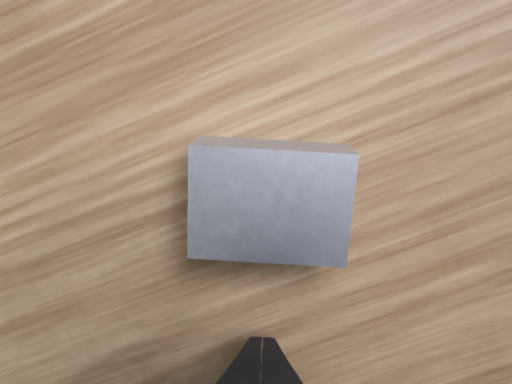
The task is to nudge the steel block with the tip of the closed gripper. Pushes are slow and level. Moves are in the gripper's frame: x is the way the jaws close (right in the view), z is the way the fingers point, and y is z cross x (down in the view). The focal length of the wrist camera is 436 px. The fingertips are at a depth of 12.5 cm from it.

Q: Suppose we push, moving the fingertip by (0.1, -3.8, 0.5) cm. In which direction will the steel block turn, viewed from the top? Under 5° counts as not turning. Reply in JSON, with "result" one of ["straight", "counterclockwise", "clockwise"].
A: {"result": "straight"}
